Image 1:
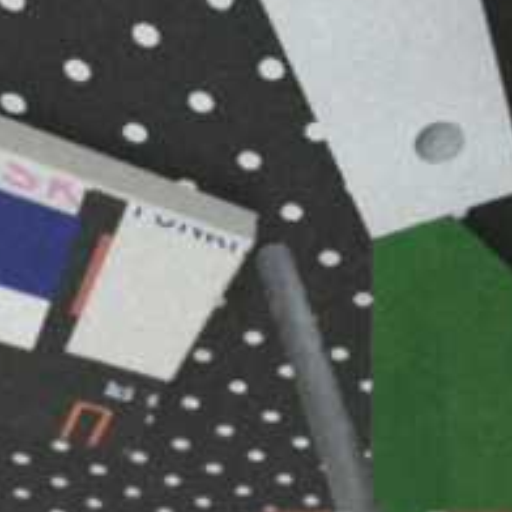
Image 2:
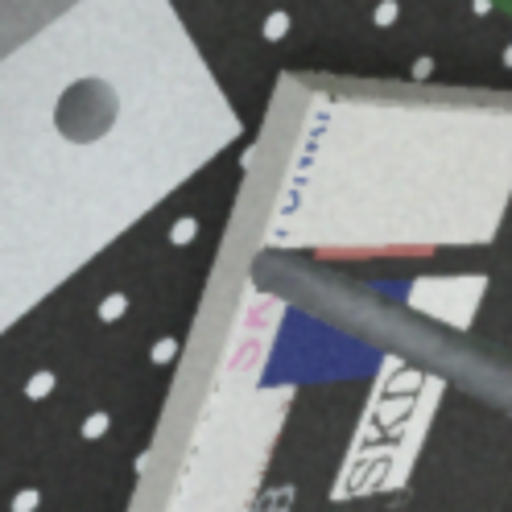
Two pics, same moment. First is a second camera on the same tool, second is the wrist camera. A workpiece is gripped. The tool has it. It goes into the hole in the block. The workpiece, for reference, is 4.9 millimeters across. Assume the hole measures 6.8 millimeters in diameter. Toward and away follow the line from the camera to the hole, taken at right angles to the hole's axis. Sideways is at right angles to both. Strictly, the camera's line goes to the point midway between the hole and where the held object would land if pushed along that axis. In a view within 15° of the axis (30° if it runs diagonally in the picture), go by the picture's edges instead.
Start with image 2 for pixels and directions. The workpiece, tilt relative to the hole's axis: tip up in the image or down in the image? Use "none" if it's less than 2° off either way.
down
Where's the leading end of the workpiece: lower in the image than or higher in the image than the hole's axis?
lower
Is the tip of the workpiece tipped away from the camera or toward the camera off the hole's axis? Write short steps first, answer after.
Tip at (269, 267)
30 mm back along its center line: (447, 352)
If it were straight, that would be at (450, 404)
The difference has a component of 29.4 px toward the camera
At about 7.19 px/mm, that's 29.4 / 7.19 = 4.1 mm
Its tail end leans asin(4.1 / 30) = 8° that way, so its tip points away from the camera
Final answer: away
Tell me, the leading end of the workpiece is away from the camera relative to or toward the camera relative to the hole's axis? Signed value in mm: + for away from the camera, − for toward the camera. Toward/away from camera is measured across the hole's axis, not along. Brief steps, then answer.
Image 2: tip at (269, 267), hole at (87, 110)
Image 1: tip at (273, 257), hole at (439, 143)
Let g be the gap along the axis, d the offset away from image 2's camera, and s the offset downward in image 2
s ≈ 1.6 mm
In image 2 it looks 24.9 mm out along the axis: 0.55 g + 0.83 d - 0.01 s = 24.9
In image 1 it looks -26.0 mm across the axis (right is positive): -0.94 d - 0.34 s = -26.0
Solving: g = 4.4 mm, d = 27.1 mm
Final answer: 27.1
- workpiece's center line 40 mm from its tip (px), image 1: (355, 496)
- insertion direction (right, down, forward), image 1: [-0.15, -0.80, 0.59]
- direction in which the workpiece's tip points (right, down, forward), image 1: [-0.32, -0.78, 0.54]
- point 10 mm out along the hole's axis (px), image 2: (137, 147)
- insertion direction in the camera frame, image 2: [-0.59, -0.33, 0.74]
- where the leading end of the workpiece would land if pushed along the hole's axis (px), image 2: (248, 251)
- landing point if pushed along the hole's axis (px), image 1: (271, 236)
